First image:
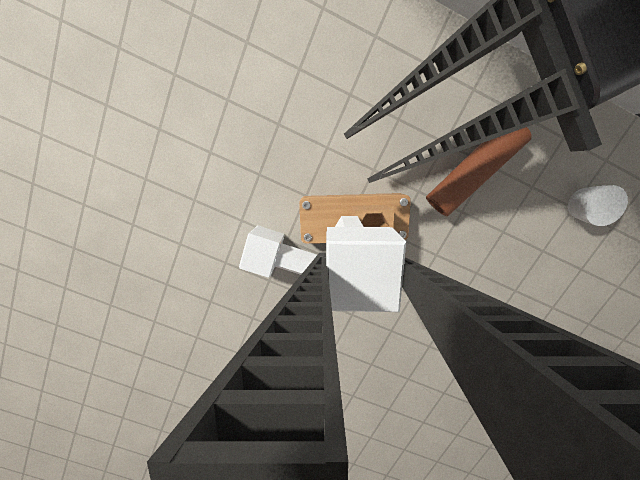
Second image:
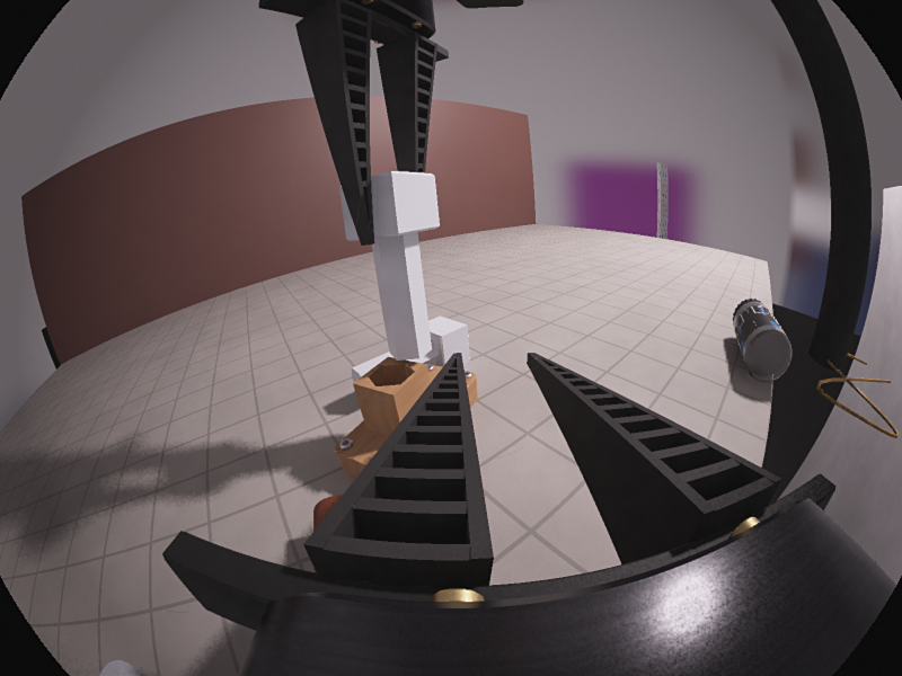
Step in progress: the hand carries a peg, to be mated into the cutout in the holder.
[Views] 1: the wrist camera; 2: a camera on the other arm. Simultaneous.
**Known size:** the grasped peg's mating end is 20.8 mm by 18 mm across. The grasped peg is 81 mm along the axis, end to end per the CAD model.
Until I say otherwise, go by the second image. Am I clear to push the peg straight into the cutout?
Not yet. Tilt the peg's tail end 2° toward the camera, pivoting on its tip. Move the peg 11.2 mm left and 13.3 mm toward the camera. Then slide it straight in.

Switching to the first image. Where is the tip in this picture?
(349, 229)

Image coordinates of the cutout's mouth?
(374, 227)

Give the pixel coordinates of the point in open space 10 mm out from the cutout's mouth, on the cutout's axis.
(377, 230)

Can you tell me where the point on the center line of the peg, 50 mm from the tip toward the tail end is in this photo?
(356, 252)

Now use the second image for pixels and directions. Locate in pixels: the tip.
(410, 351)

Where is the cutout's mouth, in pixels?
(390, 373)

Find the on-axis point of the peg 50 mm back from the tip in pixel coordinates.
(395, 247)

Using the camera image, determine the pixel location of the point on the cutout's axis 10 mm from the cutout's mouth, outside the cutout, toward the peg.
(386, 354)

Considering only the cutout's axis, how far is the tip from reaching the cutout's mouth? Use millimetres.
2.7 mm

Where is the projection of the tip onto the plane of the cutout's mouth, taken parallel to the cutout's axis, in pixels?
(411, 356)

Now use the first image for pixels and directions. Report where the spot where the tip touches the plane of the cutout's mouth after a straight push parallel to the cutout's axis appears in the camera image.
(348, 228)
